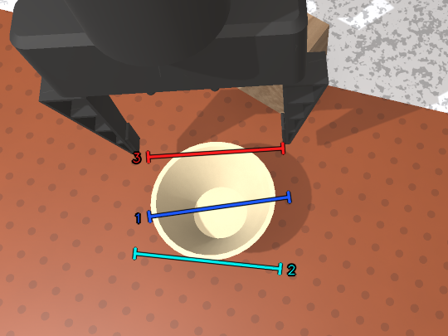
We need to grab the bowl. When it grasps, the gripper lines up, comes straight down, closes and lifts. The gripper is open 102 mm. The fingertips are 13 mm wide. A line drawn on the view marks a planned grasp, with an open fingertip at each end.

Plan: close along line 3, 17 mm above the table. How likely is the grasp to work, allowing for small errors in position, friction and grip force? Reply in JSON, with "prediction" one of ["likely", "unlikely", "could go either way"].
{"prediction": "unlikely"}
